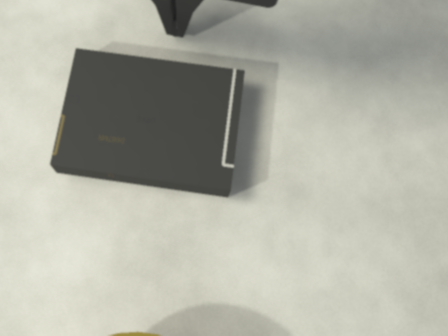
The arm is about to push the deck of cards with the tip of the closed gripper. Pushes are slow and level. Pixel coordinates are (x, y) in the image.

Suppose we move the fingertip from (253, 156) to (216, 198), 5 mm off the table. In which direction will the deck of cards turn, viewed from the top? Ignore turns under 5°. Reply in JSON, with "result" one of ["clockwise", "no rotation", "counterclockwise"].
{"result": "clockwise"}
